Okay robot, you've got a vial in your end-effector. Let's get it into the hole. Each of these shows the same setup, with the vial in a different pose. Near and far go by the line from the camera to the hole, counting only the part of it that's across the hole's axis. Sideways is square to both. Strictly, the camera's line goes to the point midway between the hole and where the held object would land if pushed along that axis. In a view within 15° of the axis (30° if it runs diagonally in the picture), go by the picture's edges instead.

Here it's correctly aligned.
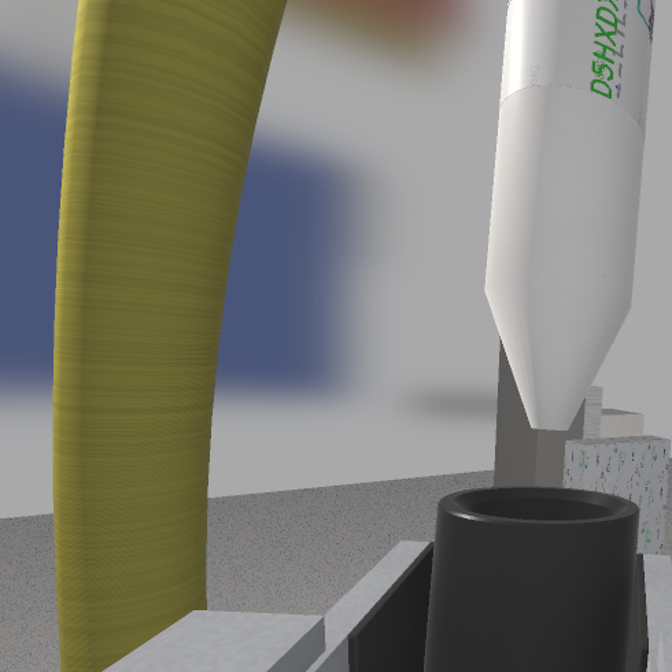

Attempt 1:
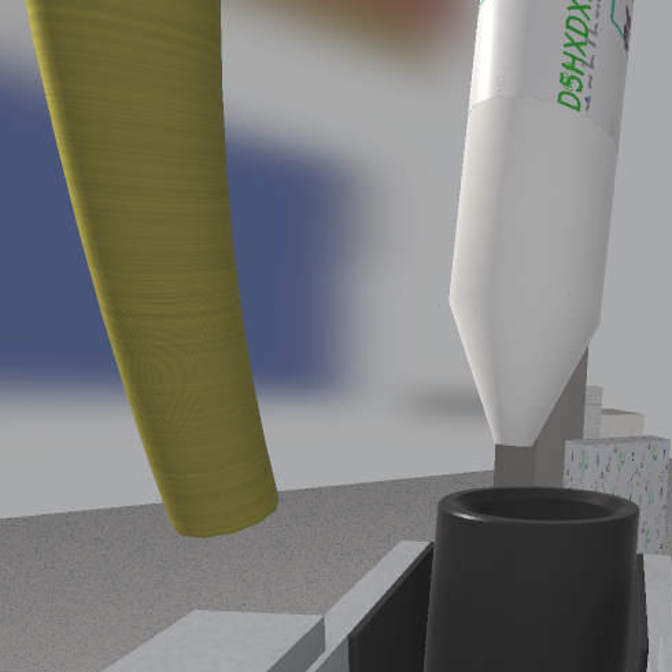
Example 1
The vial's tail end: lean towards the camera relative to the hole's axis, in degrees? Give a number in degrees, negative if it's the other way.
1
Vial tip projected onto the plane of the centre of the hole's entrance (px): [509, 499]

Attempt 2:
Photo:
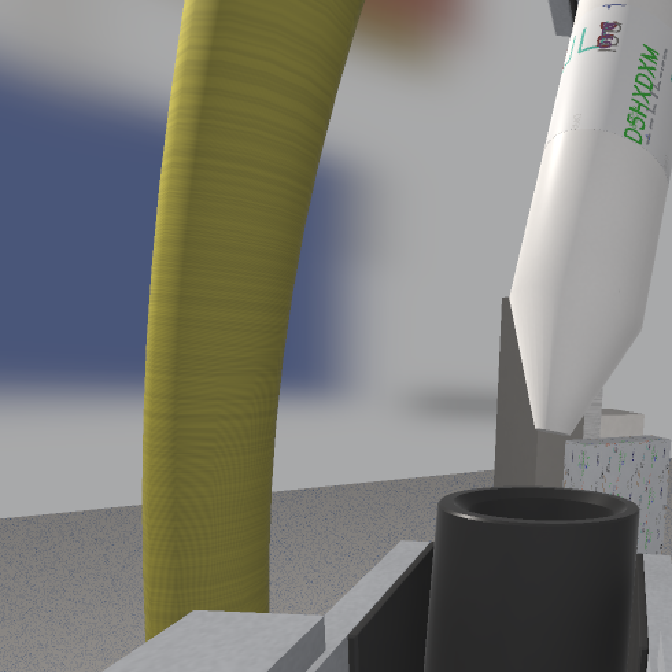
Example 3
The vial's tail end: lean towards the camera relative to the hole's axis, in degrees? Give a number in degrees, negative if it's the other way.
-8
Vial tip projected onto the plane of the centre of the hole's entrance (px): [547, 498]

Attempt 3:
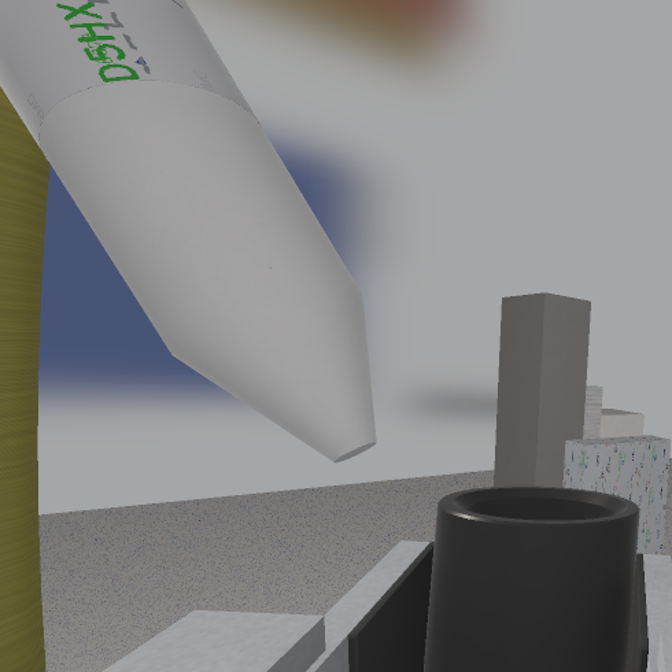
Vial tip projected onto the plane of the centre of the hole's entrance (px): [351, 498]

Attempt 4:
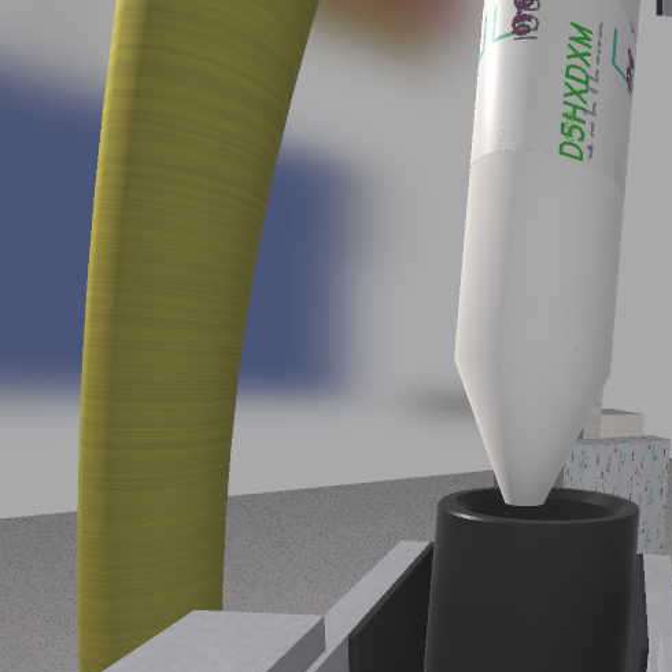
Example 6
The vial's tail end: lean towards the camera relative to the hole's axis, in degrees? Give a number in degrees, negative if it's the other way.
0
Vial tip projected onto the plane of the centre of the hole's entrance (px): [524, 504]

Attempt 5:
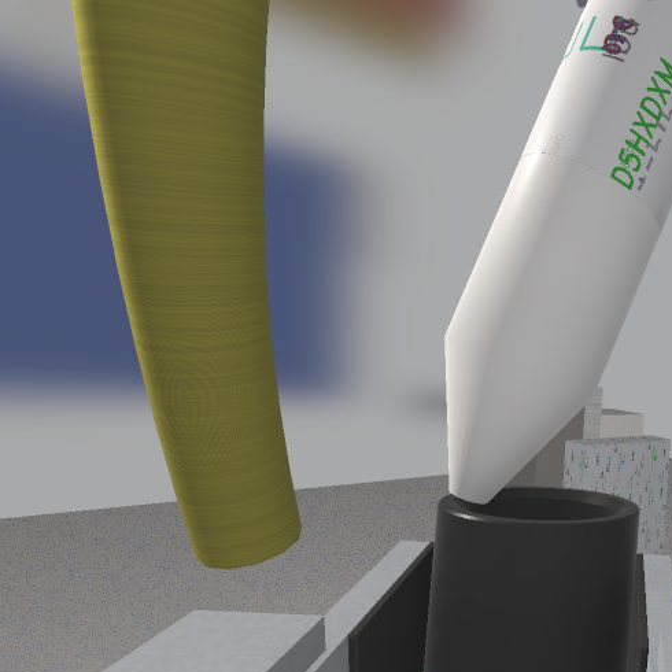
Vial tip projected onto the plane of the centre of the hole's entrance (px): [468, 502]

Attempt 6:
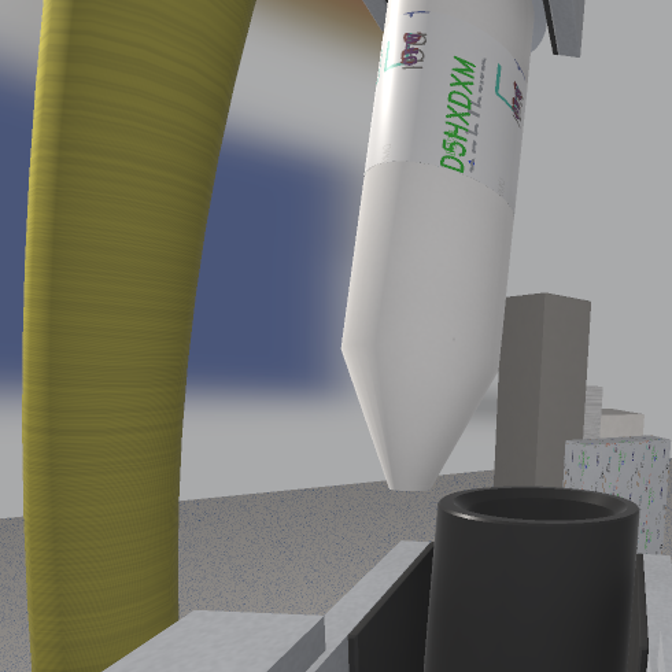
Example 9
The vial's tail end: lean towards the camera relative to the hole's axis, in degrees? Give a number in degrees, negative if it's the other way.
-5
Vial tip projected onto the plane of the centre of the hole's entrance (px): [409, 491]
